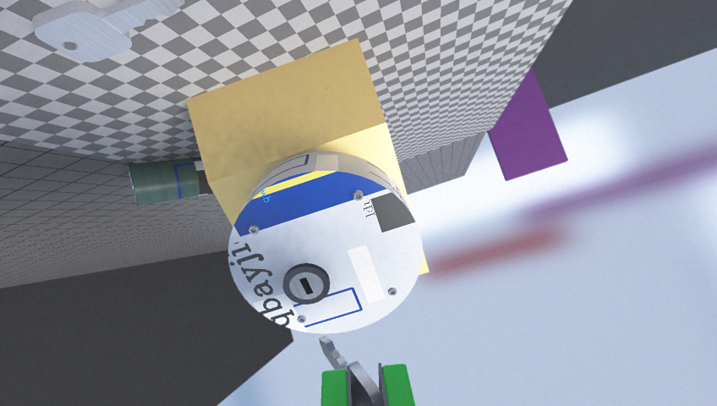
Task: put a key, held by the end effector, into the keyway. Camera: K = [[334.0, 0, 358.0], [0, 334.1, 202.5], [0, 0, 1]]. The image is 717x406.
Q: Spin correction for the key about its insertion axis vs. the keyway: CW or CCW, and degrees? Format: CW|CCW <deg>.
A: CCW 15
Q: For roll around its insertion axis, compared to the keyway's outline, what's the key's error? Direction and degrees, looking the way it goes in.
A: Clockwise 15°
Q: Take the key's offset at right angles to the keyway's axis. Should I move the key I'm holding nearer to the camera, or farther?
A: I should move it nearer.
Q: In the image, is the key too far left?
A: No
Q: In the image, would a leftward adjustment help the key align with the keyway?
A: Yes
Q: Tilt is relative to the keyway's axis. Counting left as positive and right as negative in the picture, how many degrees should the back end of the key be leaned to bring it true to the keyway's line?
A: 26°
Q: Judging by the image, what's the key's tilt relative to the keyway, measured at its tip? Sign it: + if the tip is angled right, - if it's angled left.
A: -26°
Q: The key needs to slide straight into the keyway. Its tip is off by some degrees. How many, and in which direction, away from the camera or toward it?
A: 10 degrees, away from the camera.
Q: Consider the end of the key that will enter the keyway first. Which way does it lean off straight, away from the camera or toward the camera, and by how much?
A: Away from the camera, 10°
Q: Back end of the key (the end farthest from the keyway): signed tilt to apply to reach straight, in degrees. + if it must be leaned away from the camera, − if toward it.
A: 10°
